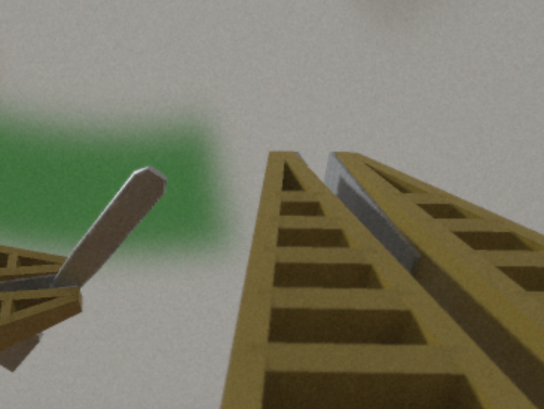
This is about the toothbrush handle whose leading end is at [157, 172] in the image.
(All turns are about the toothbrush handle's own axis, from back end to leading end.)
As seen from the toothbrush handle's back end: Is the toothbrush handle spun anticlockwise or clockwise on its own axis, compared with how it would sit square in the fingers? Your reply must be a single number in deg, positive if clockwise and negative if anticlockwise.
-19
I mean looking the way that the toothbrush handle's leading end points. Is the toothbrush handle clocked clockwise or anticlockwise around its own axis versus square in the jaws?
Anticlockwise
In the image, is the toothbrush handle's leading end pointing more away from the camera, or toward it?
Toward
